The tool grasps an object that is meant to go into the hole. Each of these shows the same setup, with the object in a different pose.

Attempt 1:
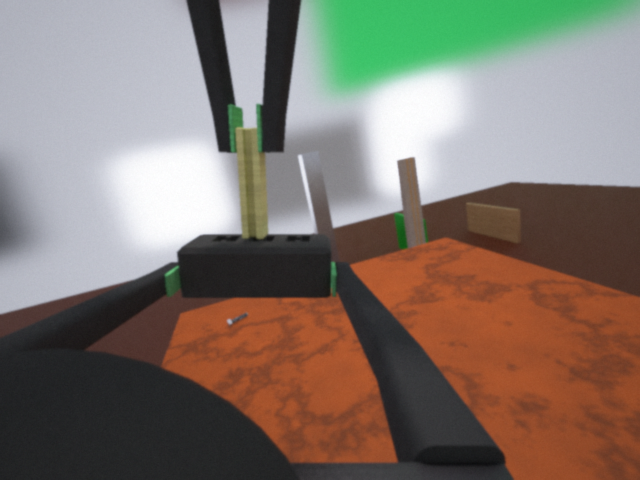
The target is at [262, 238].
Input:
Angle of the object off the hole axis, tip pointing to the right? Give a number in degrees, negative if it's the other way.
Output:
0
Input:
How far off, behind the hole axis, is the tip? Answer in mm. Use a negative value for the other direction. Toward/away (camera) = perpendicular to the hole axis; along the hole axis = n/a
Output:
-1
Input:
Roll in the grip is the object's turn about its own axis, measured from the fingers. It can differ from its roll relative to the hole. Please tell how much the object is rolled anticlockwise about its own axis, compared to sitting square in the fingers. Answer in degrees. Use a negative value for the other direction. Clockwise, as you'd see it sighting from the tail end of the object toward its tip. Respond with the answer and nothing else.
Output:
8
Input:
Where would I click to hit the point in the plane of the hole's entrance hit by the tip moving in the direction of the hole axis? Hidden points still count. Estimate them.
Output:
[255, 239]

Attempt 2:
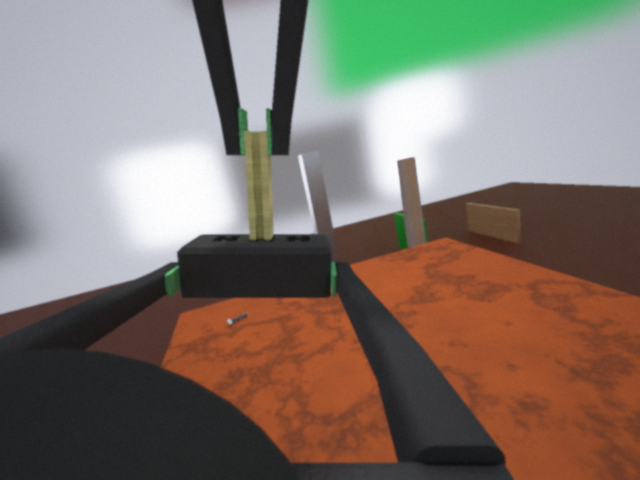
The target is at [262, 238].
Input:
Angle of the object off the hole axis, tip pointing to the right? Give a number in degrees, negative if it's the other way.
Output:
0
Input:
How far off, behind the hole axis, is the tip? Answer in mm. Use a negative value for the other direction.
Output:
0
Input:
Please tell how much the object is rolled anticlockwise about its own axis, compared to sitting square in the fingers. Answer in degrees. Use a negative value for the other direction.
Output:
0
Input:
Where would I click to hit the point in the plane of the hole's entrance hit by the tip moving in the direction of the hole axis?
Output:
[262, 238]

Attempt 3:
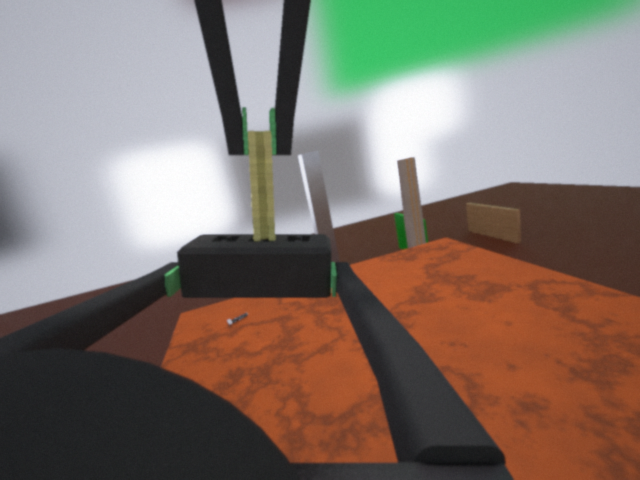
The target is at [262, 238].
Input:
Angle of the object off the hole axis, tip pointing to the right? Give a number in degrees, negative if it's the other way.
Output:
0
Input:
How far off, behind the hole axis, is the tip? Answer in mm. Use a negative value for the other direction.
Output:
-2
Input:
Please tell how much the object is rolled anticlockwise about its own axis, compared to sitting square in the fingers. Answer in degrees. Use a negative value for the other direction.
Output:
0
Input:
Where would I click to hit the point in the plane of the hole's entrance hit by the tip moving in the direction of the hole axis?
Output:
[264, 239]

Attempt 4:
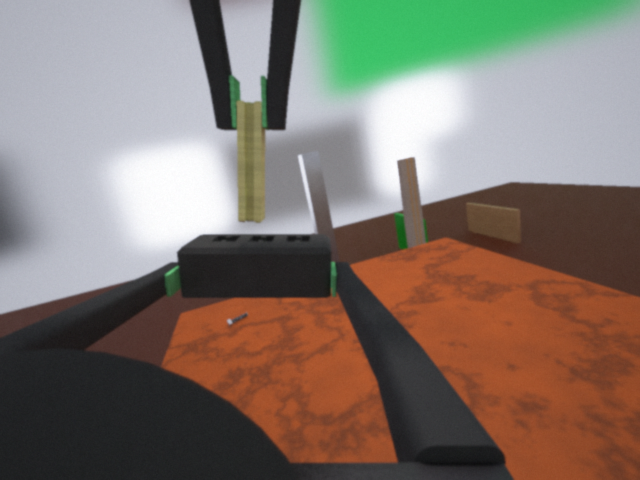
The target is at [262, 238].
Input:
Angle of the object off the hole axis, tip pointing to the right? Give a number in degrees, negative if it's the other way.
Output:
-3
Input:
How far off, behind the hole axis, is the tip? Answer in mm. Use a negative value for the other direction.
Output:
-11
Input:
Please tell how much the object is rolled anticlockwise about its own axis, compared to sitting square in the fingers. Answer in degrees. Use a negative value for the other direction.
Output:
0
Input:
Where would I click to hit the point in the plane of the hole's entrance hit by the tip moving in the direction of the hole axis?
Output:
[253, 244]

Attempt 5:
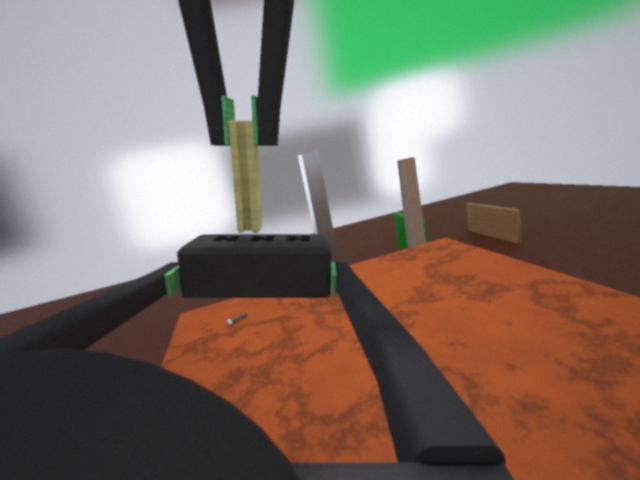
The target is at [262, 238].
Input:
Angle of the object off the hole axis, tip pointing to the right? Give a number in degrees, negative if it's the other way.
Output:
0
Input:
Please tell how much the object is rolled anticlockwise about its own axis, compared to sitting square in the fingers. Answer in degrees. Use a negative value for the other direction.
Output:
5
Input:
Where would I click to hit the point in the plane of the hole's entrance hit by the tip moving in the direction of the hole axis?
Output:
[250, 238]

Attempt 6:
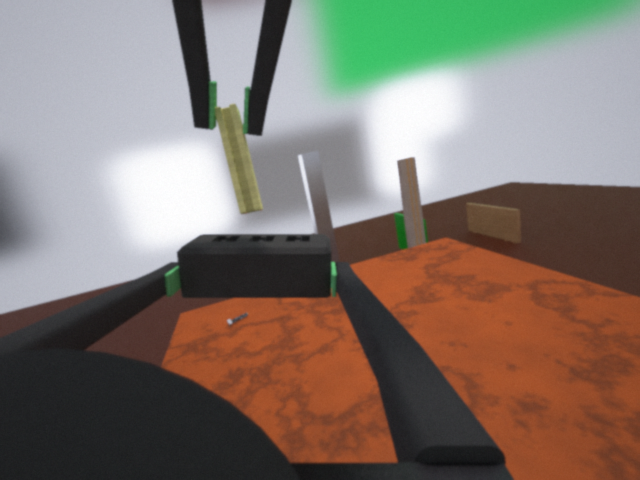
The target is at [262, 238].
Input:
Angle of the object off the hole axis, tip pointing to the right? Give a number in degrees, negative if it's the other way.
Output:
11
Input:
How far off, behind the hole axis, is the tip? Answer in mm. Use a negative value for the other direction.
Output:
3
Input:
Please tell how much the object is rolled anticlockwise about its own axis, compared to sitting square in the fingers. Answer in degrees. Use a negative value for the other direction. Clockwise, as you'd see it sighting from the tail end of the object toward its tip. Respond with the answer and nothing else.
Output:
-7
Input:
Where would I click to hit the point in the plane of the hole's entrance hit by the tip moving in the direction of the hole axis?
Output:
[253, 237]
